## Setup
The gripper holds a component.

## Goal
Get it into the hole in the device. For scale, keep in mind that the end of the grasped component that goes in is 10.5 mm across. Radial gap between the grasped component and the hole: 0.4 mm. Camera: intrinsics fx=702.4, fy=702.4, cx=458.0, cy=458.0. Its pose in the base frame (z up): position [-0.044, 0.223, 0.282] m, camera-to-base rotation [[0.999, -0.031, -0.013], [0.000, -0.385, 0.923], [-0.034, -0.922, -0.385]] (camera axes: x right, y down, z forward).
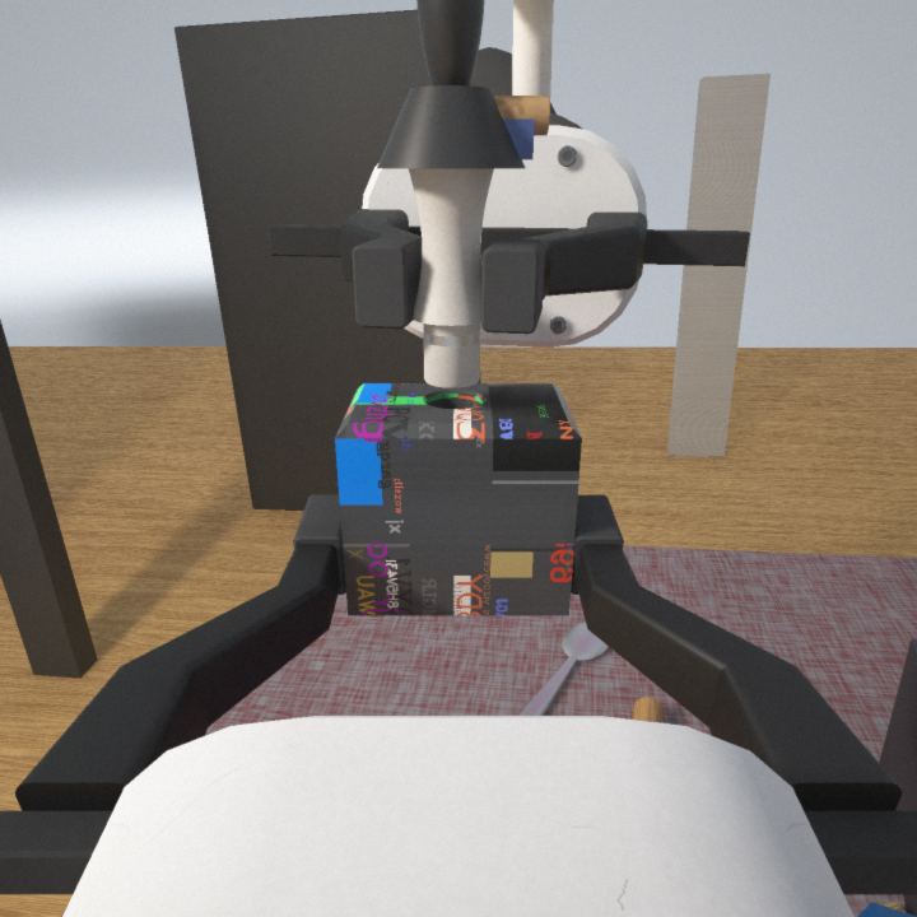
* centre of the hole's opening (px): (454, 398)
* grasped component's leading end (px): (452, 380)
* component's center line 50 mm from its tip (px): (450, 79)
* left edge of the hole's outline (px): (426, 399)
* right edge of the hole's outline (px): (482, 398)
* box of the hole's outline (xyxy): [426, 390, 482, 408]
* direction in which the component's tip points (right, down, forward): [0.00, 0.92, 0.39]
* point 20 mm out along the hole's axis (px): (454, 296)
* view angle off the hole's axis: 72 deg
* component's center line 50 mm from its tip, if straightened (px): (450, 79)
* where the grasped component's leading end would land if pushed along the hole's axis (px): (452, 406)

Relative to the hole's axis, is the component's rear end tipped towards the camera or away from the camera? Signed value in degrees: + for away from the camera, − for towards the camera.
0

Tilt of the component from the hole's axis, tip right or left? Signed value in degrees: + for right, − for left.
0

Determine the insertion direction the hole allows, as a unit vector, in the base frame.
[-0.03, 0.00, -1.00]

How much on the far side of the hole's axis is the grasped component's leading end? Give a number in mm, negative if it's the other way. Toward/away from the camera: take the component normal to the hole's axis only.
-5

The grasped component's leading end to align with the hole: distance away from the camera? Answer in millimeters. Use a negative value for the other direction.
5

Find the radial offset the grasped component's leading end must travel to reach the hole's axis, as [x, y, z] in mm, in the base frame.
[0.4, 4.6, 0.0]
